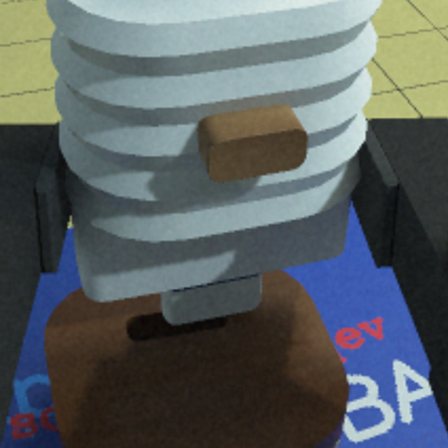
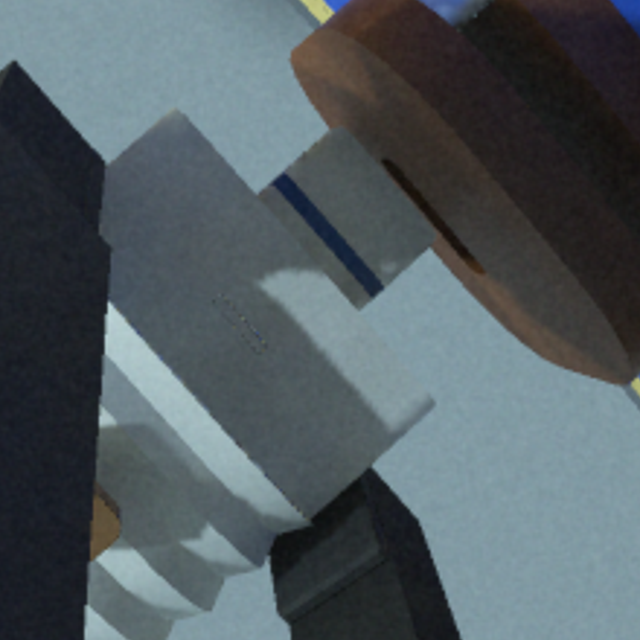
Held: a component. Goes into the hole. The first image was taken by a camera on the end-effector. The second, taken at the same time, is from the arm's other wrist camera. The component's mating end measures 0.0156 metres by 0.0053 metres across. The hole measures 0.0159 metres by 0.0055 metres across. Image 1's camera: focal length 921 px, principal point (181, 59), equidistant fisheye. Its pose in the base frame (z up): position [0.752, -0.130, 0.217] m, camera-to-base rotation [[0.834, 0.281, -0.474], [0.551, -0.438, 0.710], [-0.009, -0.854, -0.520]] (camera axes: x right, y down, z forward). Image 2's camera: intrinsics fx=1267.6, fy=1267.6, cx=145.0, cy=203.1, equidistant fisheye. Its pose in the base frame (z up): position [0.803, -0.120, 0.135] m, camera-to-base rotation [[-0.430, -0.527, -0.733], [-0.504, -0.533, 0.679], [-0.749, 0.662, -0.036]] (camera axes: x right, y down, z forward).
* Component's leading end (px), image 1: (210, 306)
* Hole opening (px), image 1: (176, 322)
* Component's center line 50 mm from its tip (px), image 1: (215, 27)
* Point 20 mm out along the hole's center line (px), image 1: (174, 227)
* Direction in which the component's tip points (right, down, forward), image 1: [0.01, 0.85, 0.52]
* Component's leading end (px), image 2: (386, 181)
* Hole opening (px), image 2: (433, 217)
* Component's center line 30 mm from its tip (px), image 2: (166, 379)
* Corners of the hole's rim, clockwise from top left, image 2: (377, 159), (389, 157), (490, 276), (474, 273)
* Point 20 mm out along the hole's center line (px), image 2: (288, 349)
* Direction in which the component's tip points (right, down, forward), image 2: [0.75, -0.66, 0.04]
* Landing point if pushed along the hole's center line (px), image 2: (394, 174)
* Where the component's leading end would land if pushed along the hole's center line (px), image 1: (210, 310)
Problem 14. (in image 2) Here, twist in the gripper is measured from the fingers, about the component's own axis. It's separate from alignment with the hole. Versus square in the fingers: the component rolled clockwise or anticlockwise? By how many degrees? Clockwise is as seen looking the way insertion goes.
Anticlockwise, 14°
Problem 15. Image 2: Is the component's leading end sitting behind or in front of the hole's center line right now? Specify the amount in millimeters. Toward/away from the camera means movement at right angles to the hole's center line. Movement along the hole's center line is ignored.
Behind, 0.3 mm
